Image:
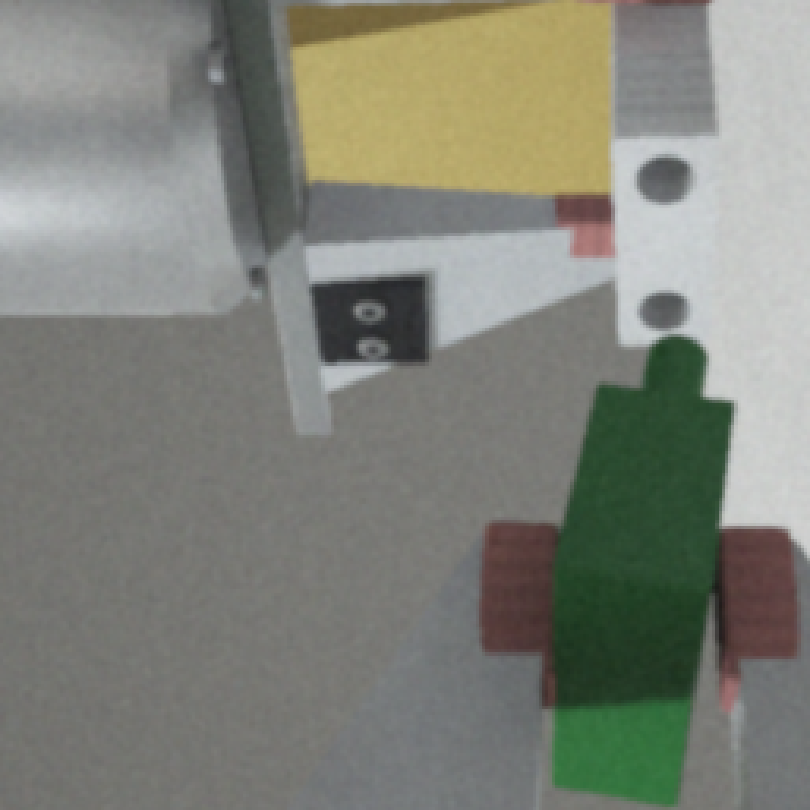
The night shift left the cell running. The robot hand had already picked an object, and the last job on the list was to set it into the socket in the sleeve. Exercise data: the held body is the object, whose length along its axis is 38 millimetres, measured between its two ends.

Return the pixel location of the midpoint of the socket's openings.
(665, 249)

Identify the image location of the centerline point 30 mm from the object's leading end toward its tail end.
(634, 632)

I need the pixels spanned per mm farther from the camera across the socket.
6.1

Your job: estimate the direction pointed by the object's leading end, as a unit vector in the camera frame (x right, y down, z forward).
[0.17, -0.72, 0.68]

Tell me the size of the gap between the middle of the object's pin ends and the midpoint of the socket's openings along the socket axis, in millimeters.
22.8 mm

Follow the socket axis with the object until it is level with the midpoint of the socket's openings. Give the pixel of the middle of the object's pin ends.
(666, 286)

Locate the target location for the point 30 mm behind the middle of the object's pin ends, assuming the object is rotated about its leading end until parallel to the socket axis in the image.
(680, 650)

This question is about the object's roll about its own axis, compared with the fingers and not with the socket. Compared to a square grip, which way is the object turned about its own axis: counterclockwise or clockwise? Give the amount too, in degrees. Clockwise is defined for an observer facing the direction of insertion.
0 deg

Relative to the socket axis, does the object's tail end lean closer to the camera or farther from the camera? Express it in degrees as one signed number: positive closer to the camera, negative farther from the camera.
6

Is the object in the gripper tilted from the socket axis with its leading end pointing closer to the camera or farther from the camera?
Farther

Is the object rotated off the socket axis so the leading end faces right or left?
Right

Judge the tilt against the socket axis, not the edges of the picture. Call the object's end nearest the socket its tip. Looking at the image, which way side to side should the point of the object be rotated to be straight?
Left

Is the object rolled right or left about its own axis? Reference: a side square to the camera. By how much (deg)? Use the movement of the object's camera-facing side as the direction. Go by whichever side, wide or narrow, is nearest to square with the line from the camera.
Left, 3 deg

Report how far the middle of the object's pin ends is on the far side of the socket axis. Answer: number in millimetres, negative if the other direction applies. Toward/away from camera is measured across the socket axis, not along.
6.2

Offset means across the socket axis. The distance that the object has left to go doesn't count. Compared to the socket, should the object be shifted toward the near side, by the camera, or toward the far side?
Toward the near side, 6.2 mm.

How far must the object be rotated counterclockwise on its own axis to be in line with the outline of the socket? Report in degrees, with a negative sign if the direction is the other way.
3

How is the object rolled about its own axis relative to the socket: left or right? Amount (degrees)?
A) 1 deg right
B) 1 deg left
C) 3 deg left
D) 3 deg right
D
